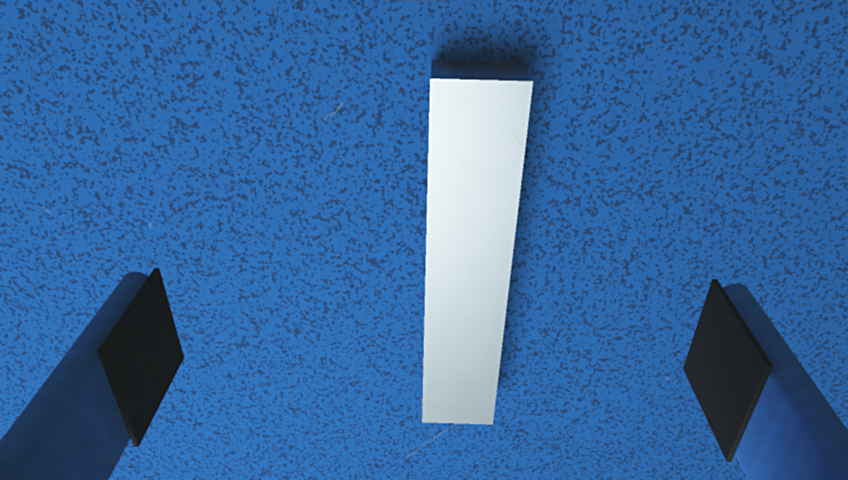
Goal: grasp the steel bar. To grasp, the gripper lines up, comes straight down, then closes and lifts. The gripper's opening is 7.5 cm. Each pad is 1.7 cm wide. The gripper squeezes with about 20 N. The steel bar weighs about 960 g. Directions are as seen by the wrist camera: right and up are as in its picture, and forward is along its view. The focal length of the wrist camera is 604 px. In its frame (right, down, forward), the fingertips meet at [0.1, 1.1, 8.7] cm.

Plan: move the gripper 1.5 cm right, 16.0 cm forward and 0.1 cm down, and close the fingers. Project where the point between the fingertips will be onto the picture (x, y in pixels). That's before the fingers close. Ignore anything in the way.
[463, 270]

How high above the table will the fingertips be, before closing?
1.5 cm

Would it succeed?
Yes.

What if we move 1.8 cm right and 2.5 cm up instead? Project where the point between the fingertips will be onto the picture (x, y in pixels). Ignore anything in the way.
[558, 148]

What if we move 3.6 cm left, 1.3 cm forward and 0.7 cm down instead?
[215, 353]

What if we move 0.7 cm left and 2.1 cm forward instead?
[393, 304]
